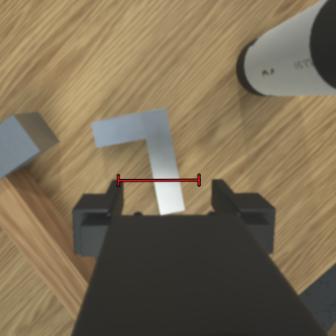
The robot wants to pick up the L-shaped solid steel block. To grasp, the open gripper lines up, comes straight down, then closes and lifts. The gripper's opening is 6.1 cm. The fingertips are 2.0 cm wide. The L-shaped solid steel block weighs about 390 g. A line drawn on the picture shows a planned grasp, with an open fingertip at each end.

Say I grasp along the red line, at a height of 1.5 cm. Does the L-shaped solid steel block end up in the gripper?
Yes
